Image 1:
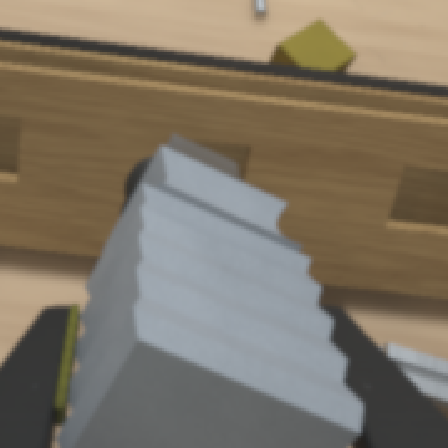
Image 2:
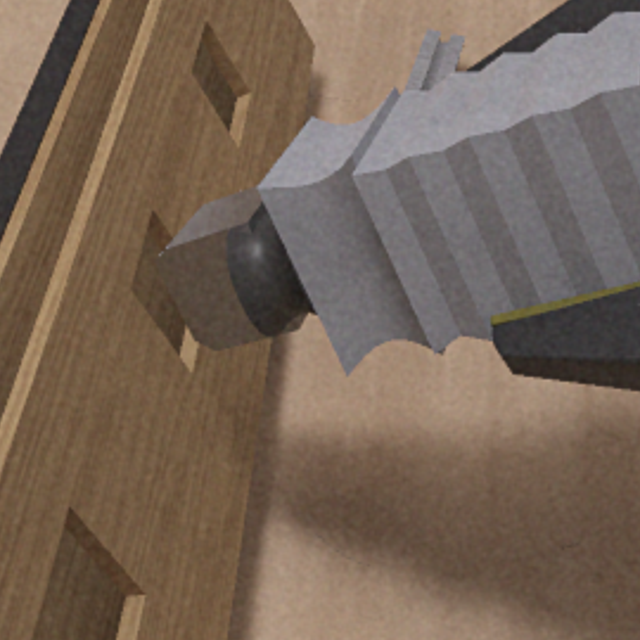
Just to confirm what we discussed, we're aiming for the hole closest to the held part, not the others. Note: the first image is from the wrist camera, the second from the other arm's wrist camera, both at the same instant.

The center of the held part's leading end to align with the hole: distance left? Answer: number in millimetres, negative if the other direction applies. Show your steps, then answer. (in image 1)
Leading end at [188, 168], hole at [208, 173]
Gap along the axis ≈ 8.2 mm
Pushed straight in, it lands at [186, 152]
Its miss has a component of 19.1 px left
Scale that way ≈ 3.44 px/mm
Offset = 19.1 / 3.44 = 5.6 mm
Answer: -5.6

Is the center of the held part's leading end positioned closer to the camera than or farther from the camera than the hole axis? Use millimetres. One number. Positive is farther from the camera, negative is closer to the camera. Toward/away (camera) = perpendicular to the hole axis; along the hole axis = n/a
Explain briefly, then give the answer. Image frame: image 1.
Image 1: leading end at [188, 168], hole at [208, 173]
Image 2: leading end at [189, 281], hole at [172, 289]
Let g be the gap along the axis, d the offset away from image 1's camera, and s the offset to the right in image 1
s ≈ -5.6 mm
In image 1 it looks -2.1 mm out along the axis: 0.57 g + 0.82 d + 0.02 s = -2.1
In image 2 it looks 3.0 mm out along the axis: 0.9 g + 0.35 d + 0.27 s = 3.0
Solving: g = 8.2 mm, d = -8.1 mm
Answer: -8.1

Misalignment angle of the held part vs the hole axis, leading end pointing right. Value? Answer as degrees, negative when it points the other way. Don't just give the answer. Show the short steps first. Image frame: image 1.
Leading end at [188, 168]
50 mm back along its center line: [199, 317]
If it were straight, that would be at [202, 324]
The difference has a component of 2.8 px left
At about 5.38 px/mm, that's 2.8 / 5.38 = 0.5 mm
Its back end leans asin(0.5 / 50) = 1° that way, so its leading end points right
Answer: 1

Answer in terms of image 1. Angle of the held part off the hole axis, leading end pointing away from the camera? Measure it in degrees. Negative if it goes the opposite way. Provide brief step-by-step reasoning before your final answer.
Leading end at [188, 168]
50 mm back along its center line: [199, 317]
If it were straight, that would be at [202, 324]
The difference has a component of 6.9 px closer to the camera
At about 4.28 px/mm, that's 6.9 / 4.28 = 1.6 mm
Its back end leans asin(1.6 / 50) = 2° that way, so its leading end points farther from the camera
Answer: 2

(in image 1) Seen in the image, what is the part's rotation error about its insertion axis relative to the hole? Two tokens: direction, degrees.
clockwise 19

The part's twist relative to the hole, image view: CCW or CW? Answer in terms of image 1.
CW

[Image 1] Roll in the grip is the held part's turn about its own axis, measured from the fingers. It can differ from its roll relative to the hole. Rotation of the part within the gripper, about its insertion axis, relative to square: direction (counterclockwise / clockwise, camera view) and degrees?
clockwise, 26°

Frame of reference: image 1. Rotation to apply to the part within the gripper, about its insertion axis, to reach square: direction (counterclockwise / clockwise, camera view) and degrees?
counterclockwise, 26°
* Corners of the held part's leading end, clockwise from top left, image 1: [176, 135], [225, 157], [199, 200], [152, 178]
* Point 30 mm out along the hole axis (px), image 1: [220, 247]
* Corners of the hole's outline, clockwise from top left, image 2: [152, 208], [209, 290], [192, 373], [130, 289]
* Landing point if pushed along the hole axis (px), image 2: [146, 294]

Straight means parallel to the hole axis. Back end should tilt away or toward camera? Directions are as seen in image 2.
away

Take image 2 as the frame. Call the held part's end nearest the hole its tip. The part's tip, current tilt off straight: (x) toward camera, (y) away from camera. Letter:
y
